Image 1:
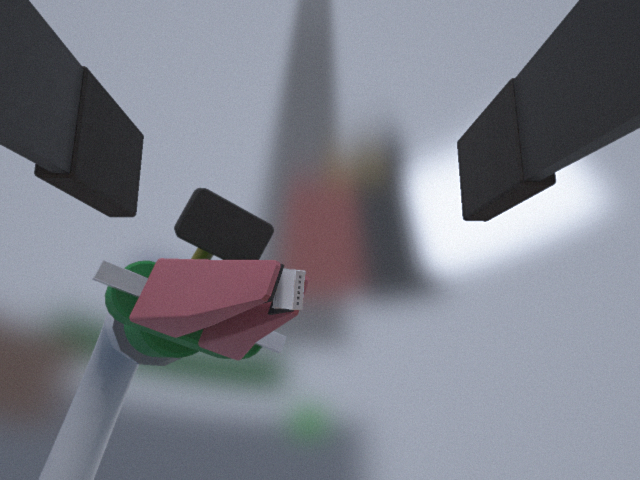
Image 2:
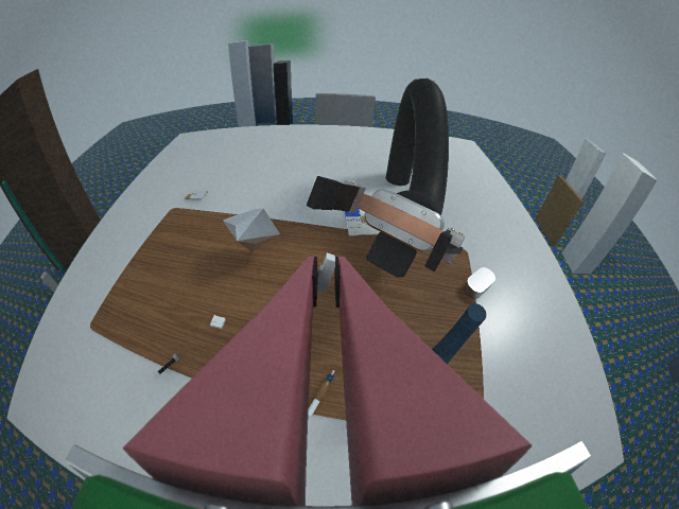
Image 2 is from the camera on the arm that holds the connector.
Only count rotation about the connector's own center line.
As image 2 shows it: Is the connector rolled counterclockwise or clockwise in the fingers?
Clockwise
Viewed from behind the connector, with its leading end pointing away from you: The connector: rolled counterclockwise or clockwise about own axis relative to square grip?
Clockwise
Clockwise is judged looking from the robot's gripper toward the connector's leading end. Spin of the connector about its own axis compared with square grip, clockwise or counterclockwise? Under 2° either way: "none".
Clockwise
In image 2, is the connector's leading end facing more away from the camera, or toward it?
Away
